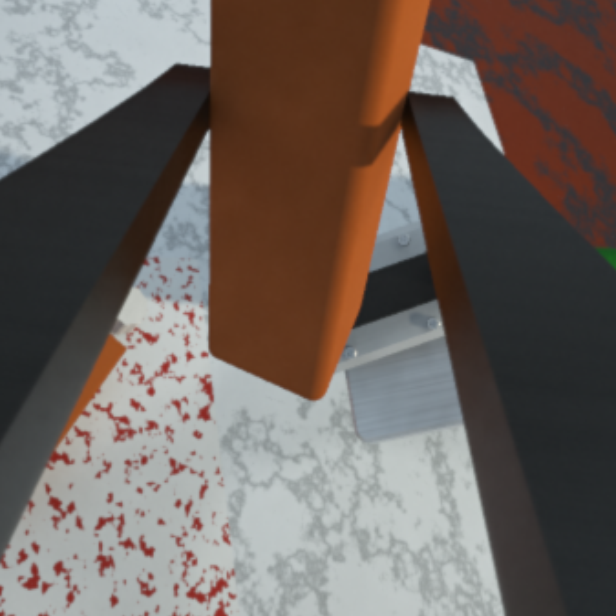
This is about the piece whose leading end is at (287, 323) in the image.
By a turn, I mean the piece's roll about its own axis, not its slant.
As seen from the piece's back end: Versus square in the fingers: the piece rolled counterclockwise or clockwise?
clockwise
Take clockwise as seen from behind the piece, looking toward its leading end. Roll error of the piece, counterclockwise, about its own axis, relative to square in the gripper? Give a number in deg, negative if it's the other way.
-17
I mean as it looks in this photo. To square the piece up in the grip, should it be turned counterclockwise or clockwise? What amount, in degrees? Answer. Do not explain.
counterclockwise, 17°
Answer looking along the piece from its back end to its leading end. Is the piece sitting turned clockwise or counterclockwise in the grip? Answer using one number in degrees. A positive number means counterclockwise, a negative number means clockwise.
-17
